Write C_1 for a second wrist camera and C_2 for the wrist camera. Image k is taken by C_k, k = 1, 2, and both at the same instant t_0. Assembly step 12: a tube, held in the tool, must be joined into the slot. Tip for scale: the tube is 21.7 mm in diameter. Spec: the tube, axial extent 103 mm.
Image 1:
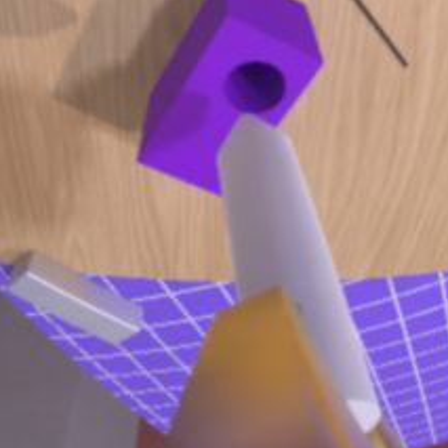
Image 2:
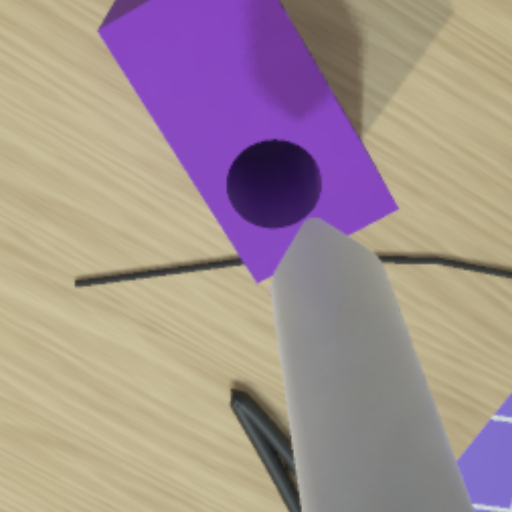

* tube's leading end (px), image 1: [246, 121]
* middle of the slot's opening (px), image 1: [254, 88]
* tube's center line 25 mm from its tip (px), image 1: [258, 169]
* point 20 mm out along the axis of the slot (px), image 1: [257, 122]
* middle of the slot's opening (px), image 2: [274, 184]
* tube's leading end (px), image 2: [314, 229]
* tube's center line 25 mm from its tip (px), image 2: [334, 308]
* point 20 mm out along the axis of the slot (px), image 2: [282, 221]
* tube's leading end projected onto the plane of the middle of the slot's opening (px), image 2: [299, 180]
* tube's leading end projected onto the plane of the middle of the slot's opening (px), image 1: [244, 77]
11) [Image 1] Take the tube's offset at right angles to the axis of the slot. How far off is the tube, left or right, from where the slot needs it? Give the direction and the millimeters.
3.5 mm left
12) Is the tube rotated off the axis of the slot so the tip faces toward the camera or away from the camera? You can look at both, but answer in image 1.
away
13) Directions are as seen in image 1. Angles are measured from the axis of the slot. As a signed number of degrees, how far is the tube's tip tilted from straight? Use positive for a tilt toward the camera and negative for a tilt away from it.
-4.0°
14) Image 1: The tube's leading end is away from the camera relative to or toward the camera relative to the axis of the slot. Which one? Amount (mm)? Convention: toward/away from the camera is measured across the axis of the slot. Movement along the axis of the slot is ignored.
toward, 5.0 mm
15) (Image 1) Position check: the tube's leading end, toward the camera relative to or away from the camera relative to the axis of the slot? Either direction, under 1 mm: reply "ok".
toward
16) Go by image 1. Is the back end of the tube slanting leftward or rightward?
It slants rightward.
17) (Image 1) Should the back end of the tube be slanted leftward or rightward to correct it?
It should be slanted leftward.
